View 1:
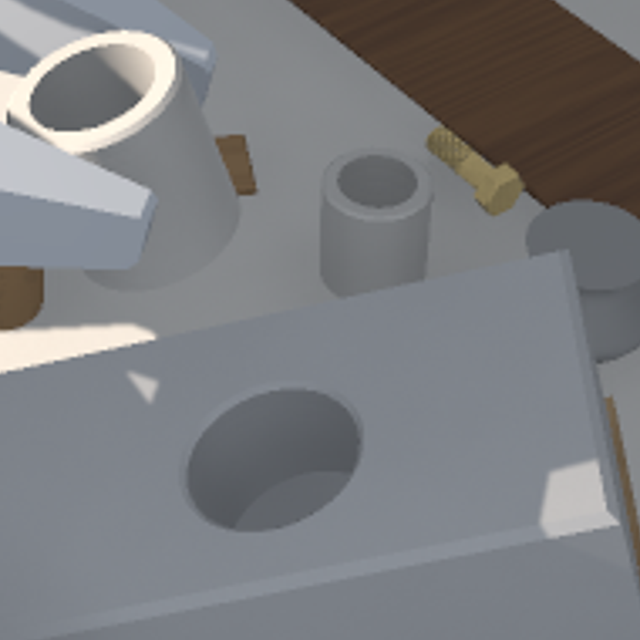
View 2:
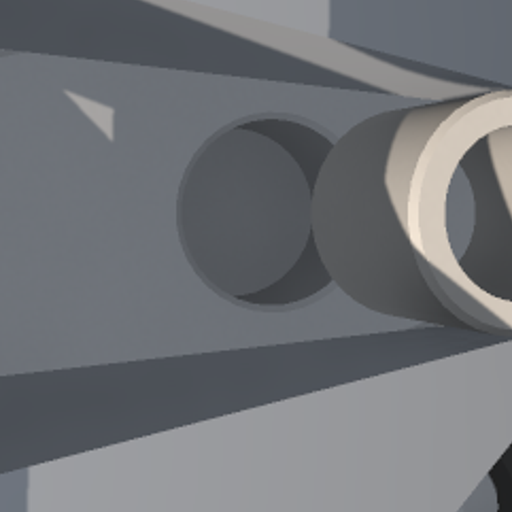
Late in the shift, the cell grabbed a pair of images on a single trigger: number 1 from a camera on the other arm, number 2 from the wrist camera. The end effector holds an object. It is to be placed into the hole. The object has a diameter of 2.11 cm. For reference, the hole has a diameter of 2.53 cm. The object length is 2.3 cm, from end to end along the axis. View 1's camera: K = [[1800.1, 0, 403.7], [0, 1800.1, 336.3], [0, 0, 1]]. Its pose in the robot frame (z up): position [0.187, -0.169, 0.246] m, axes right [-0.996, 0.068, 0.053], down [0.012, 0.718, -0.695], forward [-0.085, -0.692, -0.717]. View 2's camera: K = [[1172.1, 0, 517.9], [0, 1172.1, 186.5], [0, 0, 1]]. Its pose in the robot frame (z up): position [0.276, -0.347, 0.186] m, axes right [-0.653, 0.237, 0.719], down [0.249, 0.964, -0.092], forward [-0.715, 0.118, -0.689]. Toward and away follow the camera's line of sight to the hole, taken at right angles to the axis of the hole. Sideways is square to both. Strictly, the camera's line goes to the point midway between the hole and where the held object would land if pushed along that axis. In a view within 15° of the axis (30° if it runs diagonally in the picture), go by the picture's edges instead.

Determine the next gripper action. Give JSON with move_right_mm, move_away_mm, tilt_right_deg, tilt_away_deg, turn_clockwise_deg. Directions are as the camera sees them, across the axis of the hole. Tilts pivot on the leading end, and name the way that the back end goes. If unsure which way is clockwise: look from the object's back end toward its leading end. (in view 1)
{"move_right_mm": 1.0, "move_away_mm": -0.6, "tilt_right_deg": 0, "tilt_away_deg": 0, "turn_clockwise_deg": 0}
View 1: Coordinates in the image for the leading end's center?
(158, 228)
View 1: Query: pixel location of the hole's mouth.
(270, 453)
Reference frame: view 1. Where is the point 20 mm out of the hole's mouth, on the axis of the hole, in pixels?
(227, 360)
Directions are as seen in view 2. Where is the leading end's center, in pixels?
(409, 212)
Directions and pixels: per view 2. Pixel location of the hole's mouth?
(277, 212)
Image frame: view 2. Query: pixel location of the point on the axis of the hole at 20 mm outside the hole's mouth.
(331, 212)
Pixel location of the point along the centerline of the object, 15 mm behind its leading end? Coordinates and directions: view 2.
(480, 213)
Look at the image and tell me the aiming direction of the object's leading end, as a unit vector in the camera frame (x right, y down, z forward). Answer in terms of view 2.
[-0.50, 0.02, 0.86]
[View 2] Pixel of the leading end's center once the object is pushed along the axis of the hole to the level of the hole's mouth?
(268, 212)
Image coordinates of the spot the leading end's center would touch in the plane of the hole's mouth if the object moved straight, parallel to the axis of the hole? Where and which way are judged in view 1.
(262, 453)
